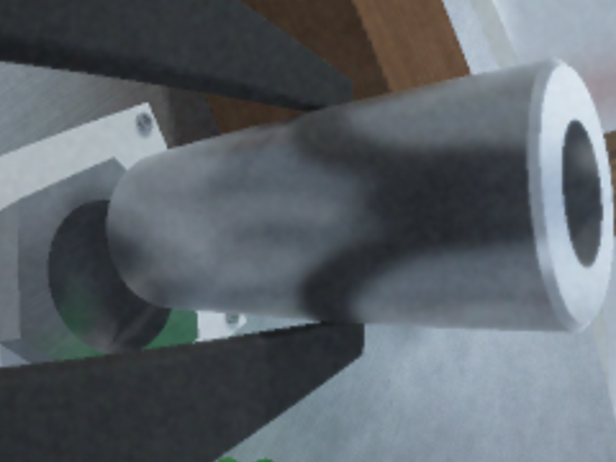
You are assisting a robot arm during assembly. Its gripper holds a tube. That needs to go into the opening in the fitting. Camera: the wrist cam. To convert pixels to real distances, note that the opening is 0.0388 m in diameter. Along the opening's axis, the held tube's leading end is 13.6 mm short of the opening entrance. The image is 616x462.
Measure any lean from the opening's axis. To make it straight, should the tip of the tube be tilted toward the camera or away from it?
The tip should be tilted 9° toward the camera.
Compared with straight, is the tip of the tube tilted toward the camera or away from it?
The tip is tilted 9° away from the camera.
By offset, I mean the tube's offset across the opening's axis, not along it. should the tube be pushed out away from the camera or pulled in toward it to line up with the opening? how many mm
pulled in toward the camera, 12 mm
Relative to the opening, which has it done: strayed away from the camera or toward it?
away
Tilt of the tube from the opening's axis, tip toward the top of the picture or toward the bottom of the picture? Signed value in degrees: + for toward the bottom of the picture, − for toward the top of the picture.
-7
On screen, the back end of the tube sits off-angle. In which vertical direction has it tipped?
Down
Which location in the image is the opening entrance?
(115, 276)
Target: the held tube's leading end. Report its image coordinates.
(175, 229)
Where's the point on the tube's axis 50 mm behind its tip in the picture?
(331, 215)
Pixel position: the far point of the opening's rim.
(170, 258)
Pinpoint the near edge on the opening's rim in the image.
(51, 296)
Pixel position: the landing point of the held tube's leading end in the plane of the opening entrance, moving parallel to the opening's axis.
(142, 240)
